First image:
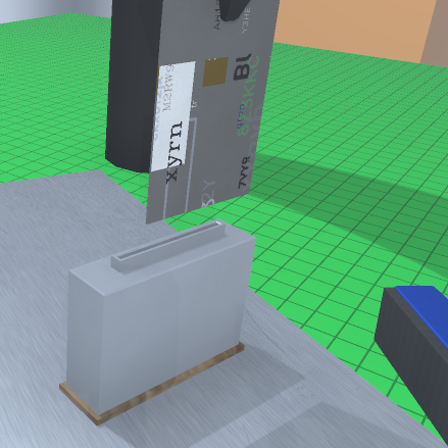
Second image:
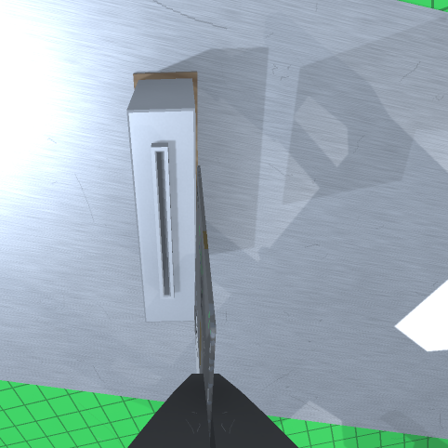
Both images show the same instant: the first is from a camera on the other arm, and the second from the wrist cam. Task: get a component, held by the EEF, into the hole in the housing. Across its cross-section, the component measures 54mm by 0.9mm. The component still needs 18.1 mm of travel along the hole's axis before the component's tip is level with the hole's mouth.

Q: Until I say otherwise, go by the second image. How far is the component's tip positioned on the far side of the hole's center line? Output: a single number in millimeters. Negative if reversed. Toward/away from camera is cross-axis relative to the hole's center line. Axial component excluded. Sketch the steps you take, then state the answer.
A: The second image: leading end at (196,247), hole at (163,230)
The first image: leading end at (200,208), hole at (171,238)
Let g be the gap along the axis, d the offset away from the second image's camera, and s the offset to the right in the second image
s ≈ 11.7 mm
In the second image it looks 4.5 mm out along the axis: 0.41 g + 0.91 d - 0.07 s = 4.5
In the first image it looks 12.9 mm out along the axis: 0.89 g - 0.32 d - 0.33 s = 12.9
Solving: g = 18.0 mm, d = -2.3 mm
So: -2.3

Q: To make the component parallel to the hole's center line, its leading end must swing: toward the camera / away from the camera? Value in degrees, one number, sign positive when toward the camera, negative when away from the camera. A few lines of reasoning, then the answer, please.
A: If it were straight, the component would be seen about 26° from end-on
It's seen about 26° from end-on
Its rear end leans 26 - 26 = 0°
So: 0

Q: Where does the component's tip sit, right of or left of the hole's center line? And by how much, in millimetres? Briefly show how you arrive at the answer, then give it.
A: Leading end at (196,247), hole at (163,230)
Gap along the axis ≈ 18.1 mm
Pushed straight in, it lands at (195,225)
Its miss has a component of 32.0 px right
Scale that way ≈ 2.73 px/mm
Offset = 32.0 / 2.73 = 11.7 mm
So: right, 11.7 mm

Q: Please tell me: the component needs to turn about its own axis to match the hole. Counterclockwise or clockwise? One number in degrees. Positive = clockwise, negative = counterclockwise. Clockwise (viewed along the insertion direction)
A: -2
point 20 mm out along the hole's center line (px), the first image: (175,194)
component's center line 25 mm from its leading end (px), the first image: (207,146)
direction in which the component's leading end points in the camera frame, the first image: [-0.03, 0.89, 0.46]
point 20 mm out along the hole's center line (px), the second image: (161,255)
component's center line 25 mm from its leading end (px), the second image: (199,285)
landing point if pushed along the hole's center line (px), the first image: (195,249)

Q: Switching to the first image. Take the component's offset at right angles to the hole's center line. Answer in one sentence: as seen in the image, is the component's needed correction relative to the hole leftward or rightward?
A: Its needed correction is leftward.

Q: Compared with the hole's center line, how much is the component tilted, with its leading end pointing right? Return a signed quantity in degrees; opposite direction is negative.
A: 0
